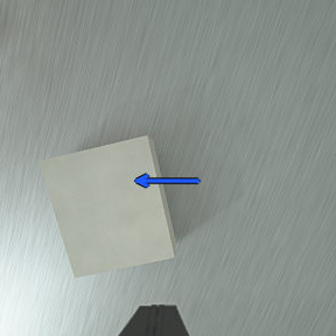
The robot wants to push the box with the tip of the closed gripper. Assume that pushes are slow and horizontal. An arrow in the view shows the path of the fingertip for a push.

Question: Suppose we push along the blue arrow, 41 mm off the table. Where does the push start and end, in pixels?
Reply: From [197, 180] to [137, 180]

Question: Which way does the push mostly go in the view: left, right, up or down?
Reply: left

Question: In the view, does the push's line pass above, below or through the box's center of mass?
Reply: Above it

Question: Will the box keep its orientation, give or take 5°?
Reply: No
